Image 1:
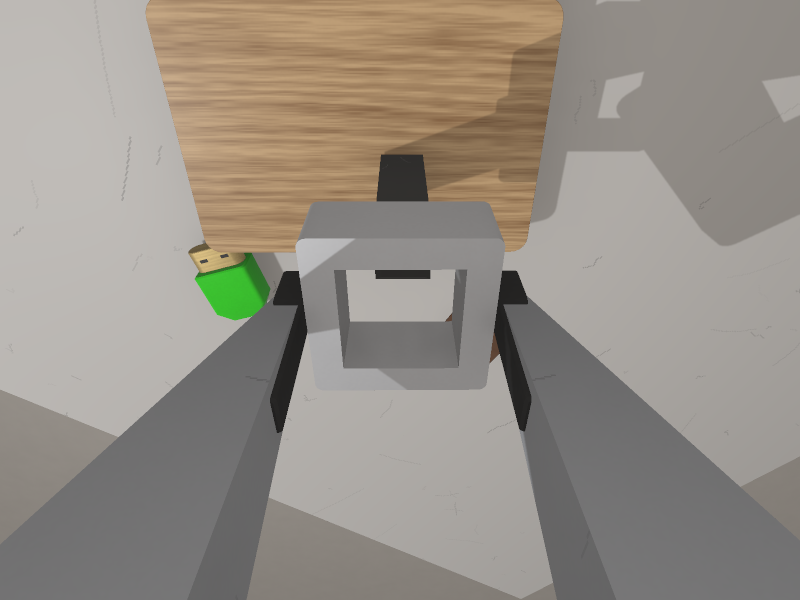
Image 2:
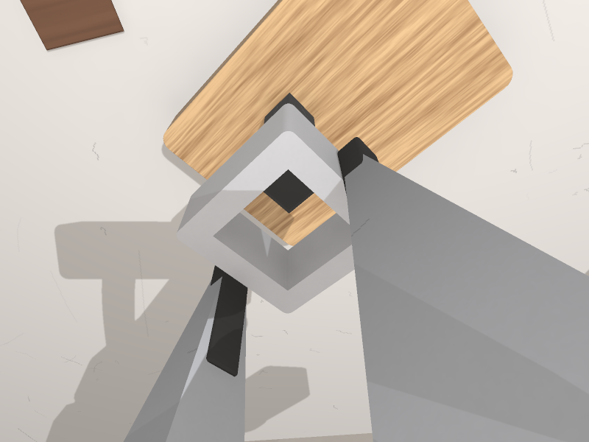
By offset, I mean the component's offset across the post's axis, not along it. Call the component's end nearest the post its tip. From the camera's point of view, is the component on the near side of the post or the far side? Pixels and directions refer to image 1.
The far side.

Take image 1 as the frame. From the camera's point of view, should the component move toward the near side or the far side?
Toward the near side.

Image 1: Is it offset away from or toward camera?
Away
